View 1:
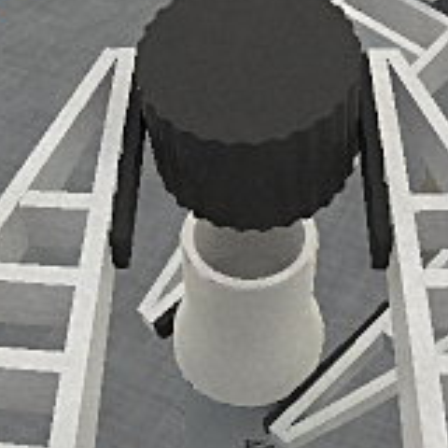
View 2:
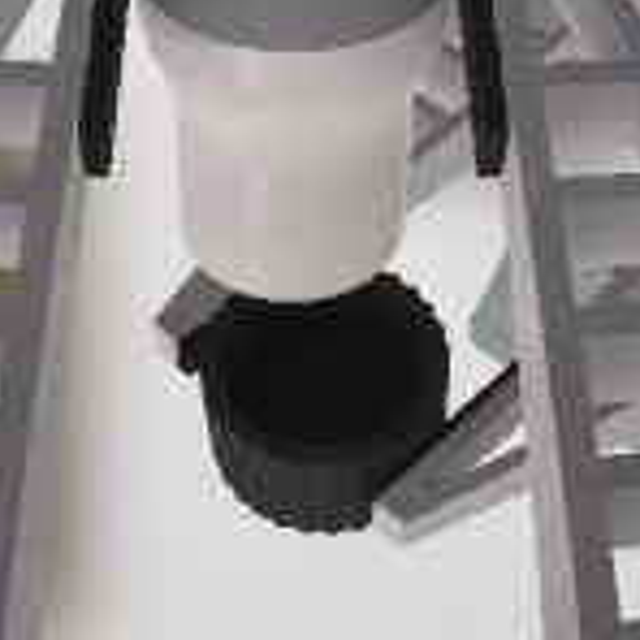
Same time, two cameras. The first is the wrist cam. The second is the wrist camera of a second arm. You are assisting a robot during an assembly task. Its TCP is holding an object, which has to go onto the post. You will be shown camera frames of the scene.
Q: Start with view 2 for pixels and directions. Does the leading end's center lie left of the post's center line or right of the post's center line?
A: right
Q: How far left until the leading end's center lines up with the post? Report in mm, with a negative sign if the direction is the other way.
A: +2.7
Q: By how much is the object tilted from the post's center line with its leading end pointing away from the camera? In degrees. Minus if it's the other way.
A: -8
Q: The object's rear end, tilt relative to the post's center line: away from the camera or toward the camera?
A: away
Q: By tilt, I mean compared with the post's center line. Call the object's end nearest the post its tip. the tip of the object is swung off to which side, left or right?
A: left
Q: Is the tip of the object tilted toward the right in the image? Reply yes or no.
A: no
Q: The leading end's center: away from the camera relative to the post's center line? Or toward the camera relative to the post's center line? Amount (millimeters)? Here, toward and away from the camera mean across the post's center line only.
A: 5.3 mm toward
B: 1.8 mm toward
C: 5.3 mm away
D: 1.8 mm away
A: D
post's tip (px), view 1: [249, 234]
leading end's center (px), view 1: [256, 145]
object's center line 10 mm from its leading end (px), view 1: [250, 86]
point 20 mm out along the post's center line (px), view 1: [249, 123]
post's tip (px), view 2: [292, 221]
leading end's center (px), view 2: [324, 357]
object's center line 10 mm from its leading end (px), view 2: [326, 409]
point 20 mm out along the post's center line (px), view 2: [291, 374]
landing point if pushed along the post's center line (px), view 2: [328, 204]
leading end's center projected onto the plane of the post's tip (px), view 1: [254, 255]
